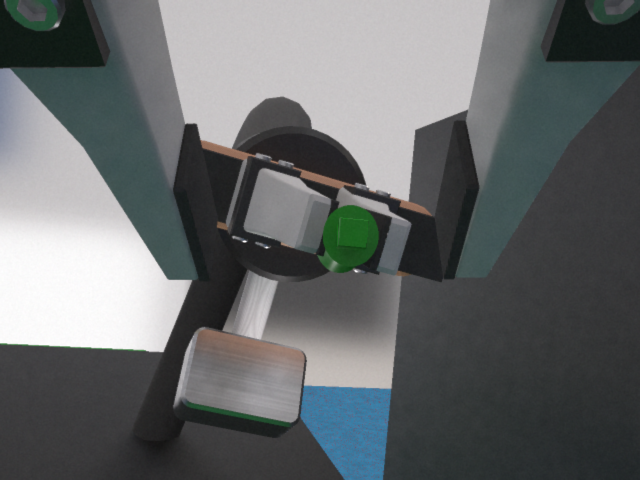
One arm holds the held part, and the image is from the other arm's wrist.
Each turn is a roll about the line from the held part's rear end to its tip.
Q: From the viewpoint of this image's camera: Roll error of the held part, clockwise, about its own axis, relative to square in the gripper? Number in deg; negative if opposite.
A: -9
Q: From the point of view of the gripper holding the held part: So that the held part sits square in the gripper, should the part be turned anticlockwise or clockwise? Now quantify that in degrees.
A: Anticlockwise, 9 degrees
